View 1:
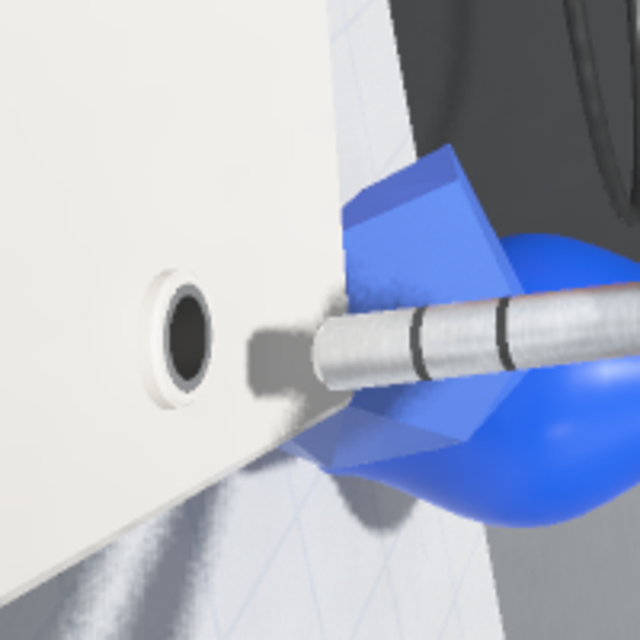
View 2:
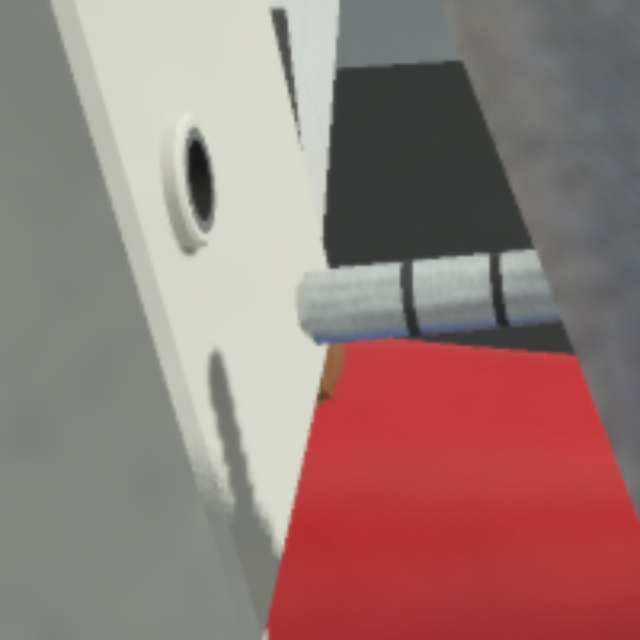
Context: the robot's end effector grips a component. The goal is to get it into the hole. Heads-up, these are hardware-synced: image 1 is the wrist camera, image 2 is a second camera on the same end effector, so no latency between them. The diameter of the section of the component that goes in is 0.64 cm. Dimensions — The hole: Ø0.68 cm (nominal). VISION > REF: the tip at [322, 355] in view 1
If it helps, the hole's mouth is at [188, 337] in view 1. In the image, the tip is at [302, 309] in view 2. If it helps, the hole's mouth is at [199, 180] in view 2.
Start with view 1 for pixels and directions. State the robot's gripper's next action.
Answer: Shift the component 2.4 mm toward the top of the picture and 11.3 mm toward the viewer. Then push it straight in.

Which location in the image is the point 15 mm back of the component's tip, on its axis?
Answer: [489, 335]

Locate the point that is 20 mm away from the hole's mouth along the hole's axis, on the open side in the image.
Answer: [429, 316]

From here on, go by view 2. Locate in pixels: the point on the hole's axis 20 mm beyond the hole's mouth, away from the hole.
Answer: [440, 164]

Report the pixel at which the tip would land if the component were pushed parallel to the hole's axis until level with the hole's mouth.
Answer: [221, 314]

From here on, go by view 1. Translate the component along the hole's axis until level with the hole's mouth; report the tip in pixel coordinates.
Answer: [246, 361]
